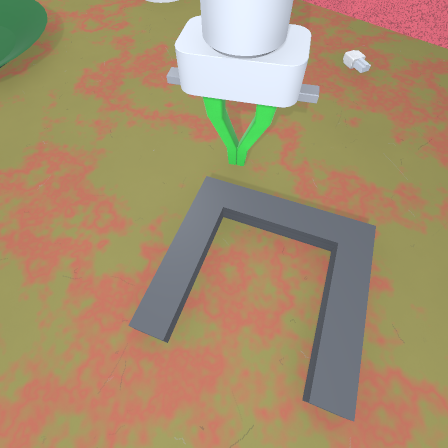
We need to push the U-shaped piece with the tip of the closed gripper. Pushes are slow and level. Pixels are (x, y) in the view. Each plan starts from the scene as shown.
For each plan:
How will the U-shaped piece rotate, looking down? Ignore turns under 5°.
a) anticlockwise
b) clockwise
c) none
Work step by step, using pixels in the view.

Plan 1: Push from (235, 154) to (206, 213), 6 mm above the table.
Center of mass: (267, 258)
Looking along the push, its line passes 58 mm right of the center of mass.
Pushing on the right turns it counterclockwise.
Answer: a

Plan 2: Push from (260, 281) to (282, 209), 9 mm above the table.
Center of mass: (267, 258)
The line of the push goes through the center of mass.
That leaves almost no lever to turn it.
Answer: c

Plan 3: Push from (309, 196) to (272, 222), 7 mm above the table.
Center of mass: (267, 258)
Looking along the push, its line passes 21 mm right of the center of mass.
Pushing on the right turns it counterclockwise.
Answer: a

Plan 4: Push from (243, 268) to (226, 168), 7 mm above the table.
Center of mass: (267, 258)
Looking along the push, its line passes 19 mm left of the center of mass.
Pushing on the left turns it clockwise.
Answer: b

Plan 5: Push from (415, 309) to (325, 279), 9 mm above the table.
Center of mass: (267, 258)
Looking along the push, its line passes 1 mm left of the center of mass.
That leaves almost no lever to turn it.
Answer: c
